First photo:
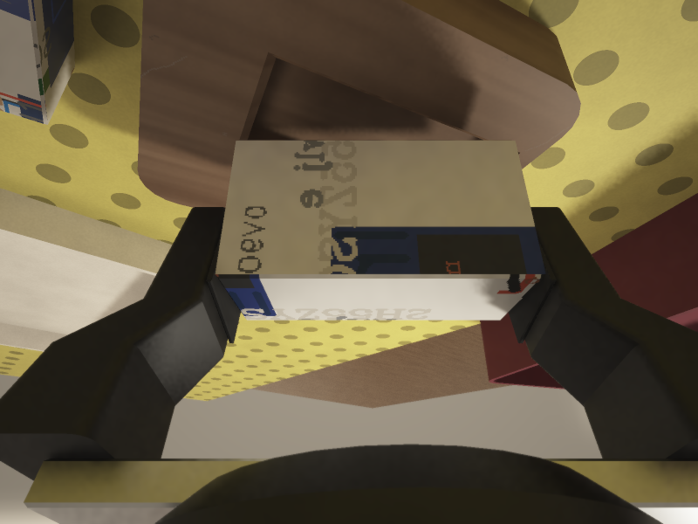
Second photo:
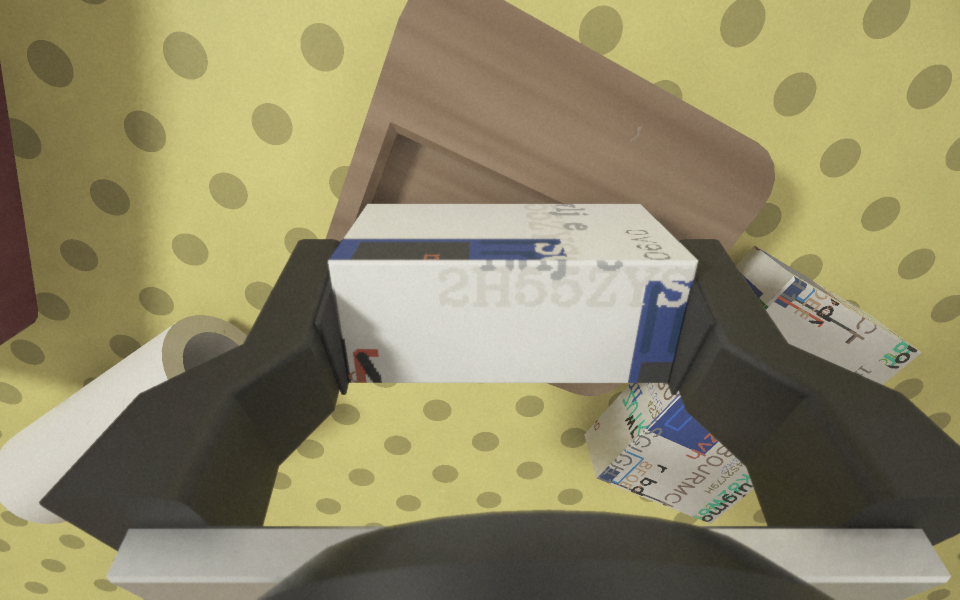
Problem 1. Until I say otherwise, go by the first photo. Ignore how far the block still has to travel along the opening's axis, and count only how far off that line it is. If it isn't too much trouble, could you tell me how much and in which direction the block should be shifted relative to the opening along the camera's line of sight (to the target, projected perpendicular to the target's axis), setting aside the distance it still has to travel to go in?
1 mm away from the camera
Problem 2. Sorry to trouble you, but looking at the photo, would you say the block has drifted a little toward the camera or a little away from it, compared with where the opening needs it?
toward
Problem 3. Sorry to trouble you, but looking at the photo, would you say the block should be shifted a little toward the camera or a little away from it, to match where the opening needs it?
away
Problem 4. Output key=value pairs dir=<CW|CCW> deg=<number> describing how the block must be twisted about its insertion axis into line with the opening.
dir=CW deg=25
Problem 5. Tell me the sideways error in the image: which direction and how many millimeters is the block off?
Left, 2 mm
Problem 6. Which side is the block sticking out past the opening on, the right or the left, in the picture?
left
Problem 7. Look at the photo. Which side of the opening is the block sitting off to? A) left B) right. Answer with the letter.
A
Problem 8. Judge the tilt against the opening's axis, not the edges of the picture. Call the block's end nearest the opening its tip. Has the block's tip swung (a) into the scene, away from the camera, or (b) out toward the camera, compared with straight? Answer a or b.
b
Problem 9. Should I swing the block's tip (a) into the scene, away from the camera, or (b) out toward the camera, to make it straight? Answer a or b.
a
